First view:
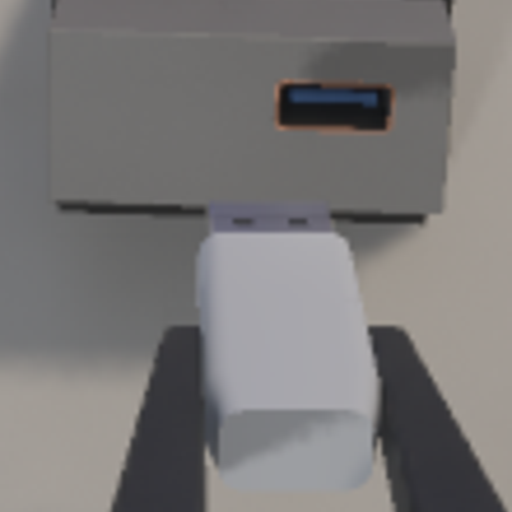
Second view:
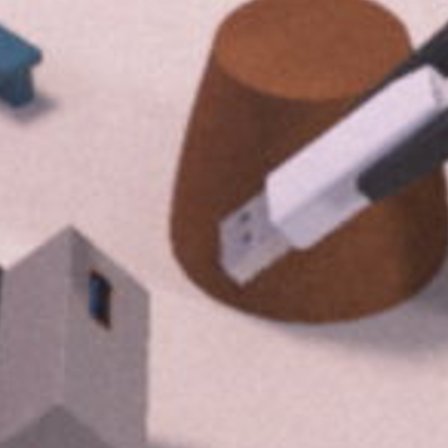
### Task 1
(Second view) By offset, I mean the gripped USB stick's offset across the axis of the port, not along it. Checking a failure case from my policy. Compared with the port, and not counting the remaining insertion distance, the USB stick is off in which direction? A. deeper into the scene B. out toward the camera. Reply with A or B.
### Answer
B
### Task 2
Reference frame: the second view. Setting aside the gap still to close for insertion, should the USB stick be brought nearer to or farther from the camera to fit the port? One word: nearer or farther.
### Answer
farther
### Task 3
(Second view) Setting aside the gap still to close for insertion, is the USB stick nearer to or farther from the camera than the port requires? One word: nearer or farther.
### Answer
nearer
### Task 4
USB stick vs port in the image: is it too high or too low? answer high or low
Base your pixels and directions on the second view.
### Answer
low
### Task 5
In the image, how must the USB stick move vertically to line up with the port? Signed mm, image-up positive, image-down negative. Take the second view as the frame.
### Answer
+6.1 mm
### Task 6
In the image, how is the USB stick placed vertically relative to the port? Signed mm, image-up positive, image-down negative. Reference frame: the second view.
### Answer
-6.1 mm
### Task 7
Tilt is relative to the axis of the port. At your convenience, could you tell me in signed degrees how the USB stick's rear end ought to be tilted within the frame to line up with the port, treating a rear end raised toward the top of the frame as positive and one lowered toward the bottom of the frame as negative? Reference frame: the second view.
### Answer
-2°
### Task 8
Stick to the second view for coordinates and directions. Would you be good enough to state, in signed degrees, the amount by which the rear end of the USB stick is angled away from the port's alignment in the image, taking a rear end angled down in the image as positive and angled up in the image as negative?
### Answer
-2°
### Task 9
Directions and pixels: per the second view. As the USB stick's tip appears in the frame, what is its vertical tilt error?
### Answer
Tip tilted down
